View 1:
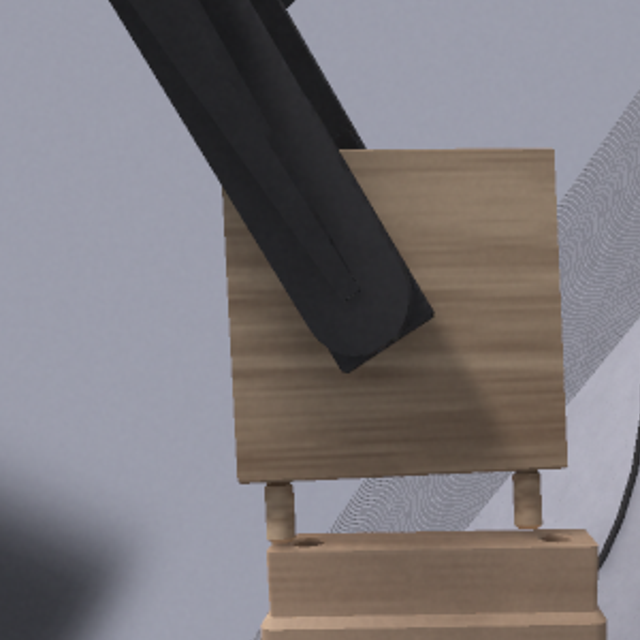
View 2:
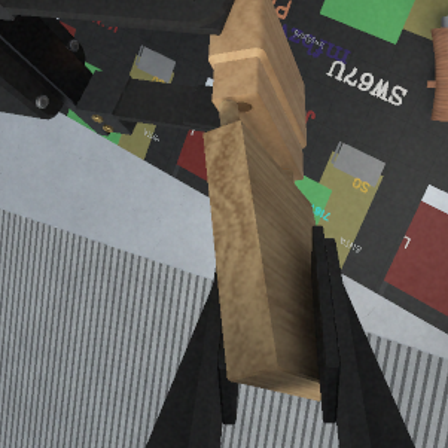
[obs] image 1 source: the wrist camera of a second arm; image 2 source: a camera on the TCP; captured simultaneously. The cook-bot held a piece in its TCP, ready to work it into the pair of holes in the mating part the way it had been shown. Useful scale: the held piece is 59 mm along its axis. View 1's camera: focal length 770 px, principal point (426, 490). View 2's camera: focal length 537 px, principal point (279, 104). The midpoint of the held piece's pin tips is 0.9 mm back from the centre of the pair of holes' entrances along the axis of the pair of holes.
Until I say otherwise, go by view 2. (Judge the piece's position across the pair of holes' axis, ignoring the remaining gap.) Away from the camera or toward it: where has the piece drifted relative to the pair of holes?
Toward it
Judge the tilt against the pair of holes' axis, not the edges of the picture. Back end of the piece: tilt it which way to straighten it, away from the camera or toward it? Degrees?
Away from the camera, 4°
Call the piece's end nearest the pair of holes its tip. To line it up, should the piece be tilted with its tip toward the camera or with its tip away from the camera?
Tilt it 4° with its tip toward the camera.
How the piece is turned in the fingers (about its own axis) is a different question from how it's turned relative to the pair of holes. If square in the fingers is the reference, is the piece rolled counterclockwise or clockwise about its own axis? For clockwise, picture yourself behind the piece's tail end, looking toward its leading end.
counterclockwise
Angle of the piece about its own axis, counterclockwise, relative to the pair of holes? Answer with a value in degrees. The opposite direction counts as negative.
6
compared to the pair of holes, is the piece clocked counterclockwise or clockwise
counterclockwise
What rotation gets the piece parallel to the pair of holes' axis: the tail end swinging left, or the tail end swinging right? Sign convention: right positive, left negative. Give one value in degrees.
-9
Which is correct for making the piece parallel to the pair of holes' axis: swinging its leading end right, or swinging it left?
right
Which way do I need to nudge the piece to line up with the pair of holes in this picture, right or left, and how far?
Right, 1.2 mm
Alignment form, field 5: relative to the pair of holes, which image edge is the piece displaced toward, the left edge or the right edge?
Left edge
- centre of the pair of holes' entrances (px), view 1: (432, 540)
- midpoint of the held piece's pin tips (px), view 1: (407, 535)
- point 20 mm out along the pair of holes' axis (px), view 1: (429, 413)
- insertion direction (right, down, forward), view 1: [0.02, 0.98, 0.19]
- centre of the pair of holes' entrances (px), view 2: (263, 145)
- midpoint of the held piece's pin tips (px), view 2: (259, 141)
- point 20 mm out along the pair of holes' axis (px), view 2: (263, 216)
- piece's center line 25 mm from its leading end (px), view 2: (274, 230)
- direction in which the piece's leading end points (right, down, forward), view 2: [-0.17, -0.80, 0.58]
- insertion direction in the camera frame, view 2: [-0.01, -0.85, 0.53]
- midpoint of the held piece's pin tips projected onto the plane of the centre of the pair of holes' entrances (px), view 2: (259, 138)
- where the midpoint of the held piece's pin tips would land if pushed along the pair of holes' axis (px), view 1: (407, 540)
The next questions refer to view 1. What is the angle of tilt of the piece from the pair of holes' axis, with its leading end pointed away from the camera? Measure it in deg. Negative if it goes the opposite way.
-10
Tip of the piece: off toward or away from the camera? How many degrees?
Toward, 10°
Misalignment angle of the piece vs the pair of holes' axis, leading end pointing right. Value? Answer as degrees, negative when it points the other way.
2
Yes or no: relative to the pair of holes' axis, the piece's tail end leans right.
no
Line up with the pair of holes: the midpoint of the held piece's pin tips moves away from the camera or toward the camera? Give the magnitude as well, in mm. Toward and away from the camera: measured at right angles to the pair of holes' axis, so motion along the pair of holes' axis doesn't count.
0.0 mm
